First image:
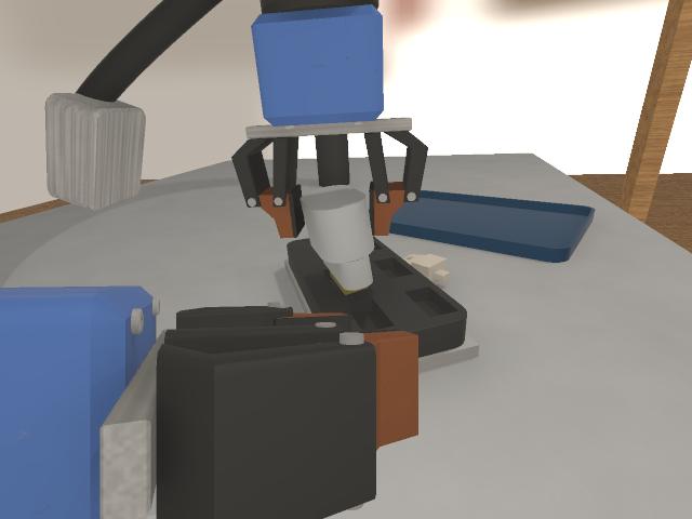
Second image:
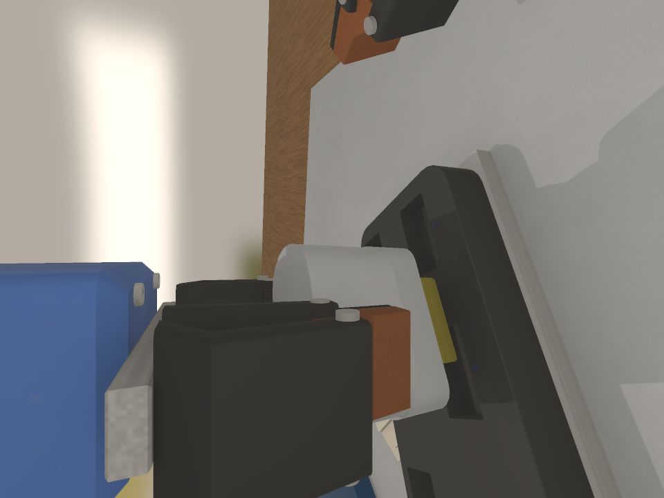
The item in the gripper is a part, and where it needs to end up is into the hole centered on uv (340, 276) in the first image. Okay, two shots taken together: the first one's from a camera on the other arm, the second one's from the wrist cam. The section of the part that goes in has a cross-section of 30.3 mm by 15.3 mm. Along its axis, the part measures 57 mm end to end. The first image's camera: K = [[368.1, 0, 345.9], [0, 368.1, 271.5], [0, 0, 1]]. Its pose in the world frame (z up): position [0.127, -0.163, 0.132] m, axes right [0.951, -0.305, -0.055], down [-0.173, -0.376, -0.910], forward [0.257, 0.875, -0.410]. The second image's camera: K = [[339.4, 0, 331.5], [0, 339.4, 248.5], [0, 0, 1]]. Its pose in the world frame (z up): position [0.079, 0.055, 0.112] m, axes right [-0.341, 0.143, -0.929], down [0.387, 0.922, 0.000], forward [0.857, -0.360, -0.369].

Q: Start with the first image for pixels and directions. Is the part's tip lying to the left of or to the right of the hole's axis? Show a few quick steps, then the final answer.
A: Tip at (348, 282), hole at (340, 276)
Gap along the axis ≈ 3.7 mm
Pushed straight in, it lands at (349, 287)
Its miss has a component of 8.0 px to the right
Scale that way ≈ 1.51 px/mm
Offset = 8.0 / 1.51 = 5.3 mm
Answer: Right
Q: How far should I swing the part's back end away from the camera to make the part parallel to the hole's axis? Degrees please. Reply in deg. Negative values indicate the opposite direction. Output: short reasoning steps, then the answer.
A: If it were straight, the part would be seen about 64° from end-on
It's seen about 63° from end-on
Its back end leans 64 - 63 = 1° nearer to the camera, so its tip points further from the camera
Answer: 1
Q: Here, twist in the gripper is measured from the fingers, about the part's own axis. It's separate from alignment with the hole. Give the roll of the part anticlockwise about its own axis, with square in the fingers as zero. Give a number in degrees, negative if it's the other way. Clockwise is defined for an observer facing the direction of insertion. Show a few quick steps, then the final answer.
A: Across its tip, its midline runs from (338, 285) to (359, 278)
Square in the fingers, that would run from (337, 283) to (359, 280)
So it's rolled about 24° anticlockwise
Answer: 24
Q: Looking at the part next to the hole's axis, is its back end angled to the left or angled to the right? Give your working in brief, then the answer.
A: Tip at (348, 282)
50 mm back along its center line: (332, 207)
If it were straight, that would be at (344, 205)
The difference has a component of 11.4 px to the left
At about 1.72 px/mm, that's 11.4 / 1.72 = 6.6 mm
Its back end leans asin(6.6 / 50) = 8° that way, so its tip points to the right
Answer: Left
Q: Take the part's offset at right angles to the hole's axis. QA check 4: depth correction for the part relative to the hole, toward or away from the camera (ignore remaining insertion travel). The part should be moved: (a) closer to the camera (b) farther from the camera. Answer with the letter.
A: b
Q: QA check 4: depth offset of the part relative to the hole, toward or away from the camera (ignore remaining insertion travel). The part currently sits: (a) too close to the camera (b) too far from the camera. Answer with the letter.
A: a
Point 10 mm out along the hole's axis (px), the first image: (339, 263)
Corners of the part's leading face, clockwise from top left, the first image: (331, 277), (351, 270), (367, 287), (345, 295)
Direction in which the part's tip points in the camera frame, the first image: [0.19, 0.88, 0.43]
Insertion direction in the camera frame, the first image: [0.05, 0.91, 0.41]
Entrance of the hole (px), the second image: (452, 369)
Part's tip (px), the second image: (431, 322)
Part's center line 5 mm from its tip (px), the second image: (421, 322)
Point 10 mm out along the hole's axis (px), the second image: (430, 373)
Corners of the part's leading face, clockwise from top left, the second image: (410, 291), (434, 279), (457, 358), (428, 363)
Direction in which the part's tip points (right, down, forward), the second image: [0.87, 0.04, 0.49]
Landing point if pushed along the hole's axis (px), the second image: (439, 321)
